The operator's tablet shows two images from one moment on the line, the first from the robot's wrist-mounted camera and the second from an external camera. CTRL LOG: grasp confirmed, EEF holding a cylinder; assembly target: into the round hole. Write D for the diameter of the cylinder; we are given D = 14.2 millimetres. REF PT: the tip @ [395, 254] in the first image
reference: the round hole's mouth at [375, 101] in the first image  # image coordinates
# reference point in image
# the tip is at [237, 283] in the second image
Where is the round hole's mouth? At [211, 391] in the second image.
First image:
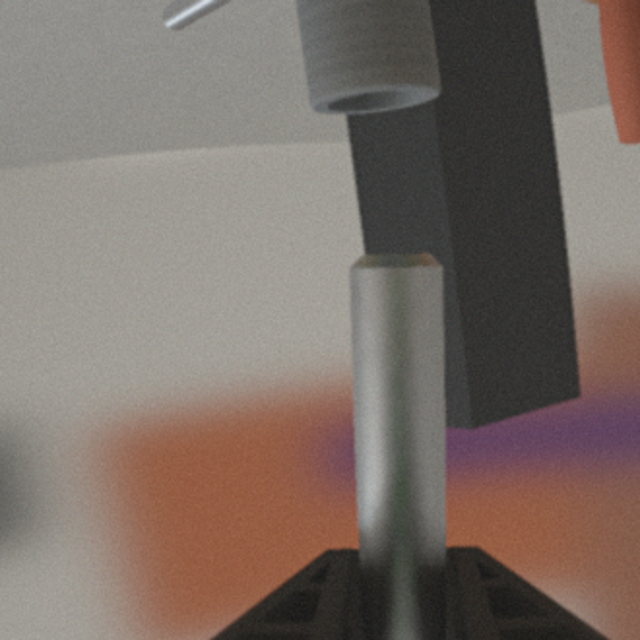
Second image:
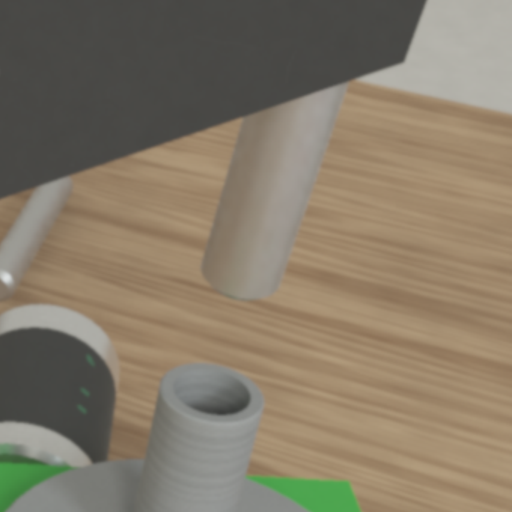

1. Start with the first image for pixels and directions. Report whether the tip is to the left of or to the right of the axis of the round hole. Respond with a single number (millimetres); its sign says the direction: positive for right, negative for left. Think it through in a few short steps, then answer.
Tip at [395, 254], round hole at [375, 101]
Gap along the axis ≈ 24.1 mm
Pushed straight in, it lands at [374, 101]
Its miss has a component of 0.9 px left
Scale that way ≈ 6.71 px/mm
Offset = 0.9 / 6.71 = 0.1 mm
So: -0.1
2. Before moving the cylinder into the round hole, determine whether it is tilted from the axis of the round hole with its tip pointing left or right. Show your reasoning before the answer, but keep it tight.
Tip at [395, 254]
50 mm back along its center line: [402, 564]
If it were straight, that would be at [433, 563]
The difference has a component of 30.5 px left
At about 6.08 px/mm, that's 30.5 / 6.08 = 5.0 mm
Its tail end leans asin(5.0 / 50) = 6° that way, so its tip points right
So: right
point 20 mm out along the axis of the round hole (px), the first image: [392, 227]
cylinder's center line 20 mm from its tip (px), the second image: [267, 188]
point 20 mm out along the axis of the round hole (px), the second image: [232, 302]
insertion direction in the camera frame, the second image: [-0.06, 0.80, 0.59]
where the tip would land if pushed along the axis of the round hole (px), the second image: [212, 392]
